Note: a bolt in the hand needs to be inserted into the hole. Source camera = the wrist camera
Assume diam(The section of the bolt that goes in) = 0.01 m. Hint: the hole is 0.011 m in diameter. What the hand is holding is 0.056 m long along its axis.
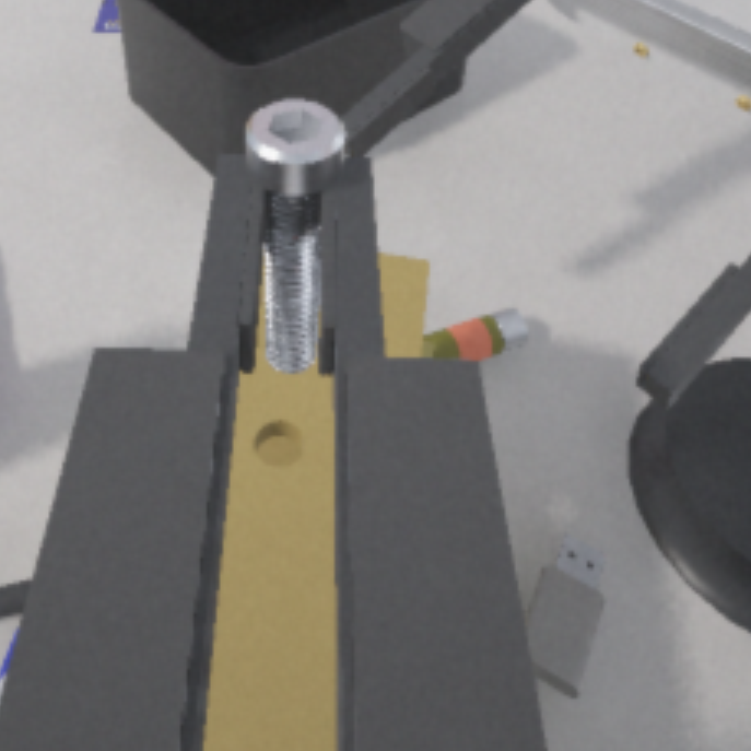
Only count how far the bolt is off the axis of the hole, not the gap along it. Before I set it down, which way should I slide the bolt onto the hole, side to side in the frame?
Left

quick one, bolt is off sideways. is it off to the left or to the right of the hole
to the right

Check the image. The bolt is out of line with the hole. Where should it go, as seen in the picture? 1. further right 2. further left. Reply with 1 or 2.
2
